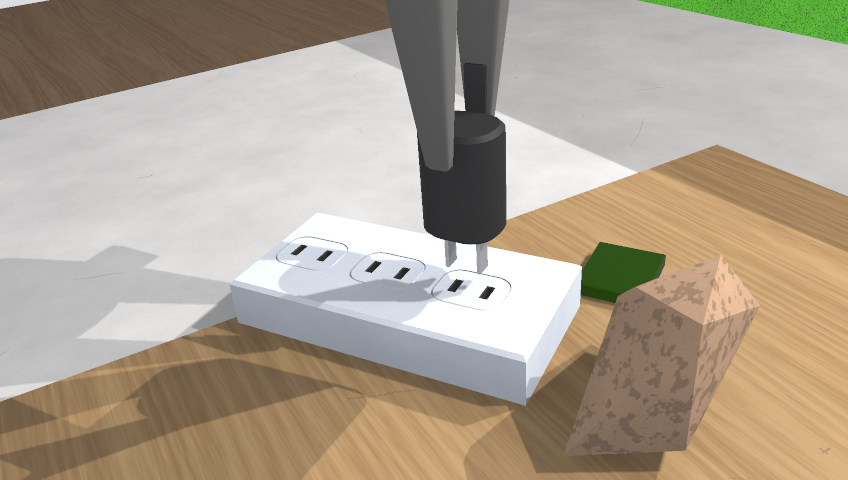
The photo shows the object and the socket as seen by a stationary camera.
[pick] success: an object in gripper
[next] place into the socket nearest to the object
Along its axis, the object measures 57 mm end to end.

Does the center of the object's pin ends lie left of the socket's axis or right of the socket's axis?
left
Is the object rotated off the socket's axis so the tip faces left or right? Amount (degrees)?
0.0 deg
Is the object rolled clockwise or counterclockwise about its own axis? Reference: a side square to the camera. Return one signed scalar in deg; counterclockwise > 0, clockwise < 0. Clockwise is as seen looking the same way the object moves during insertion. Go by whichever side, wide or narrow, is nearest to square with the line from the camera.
-26.7
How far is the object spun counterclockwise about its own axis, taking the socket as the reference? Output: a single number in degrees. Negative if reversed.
-1.3
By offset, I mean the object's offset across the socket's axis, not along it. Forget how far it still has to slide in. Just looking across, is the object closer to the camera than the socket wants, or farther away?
farther away
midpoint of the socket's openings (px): (471, 289)
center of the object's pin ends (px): (466, 266)
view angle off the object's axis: 57.2 deg
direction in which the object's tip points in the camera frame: [0.06, 0.86, 0.51]
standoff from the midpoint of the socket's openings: 6.4 mm
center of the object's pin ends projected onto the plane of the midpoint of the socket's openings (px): (467, 281)
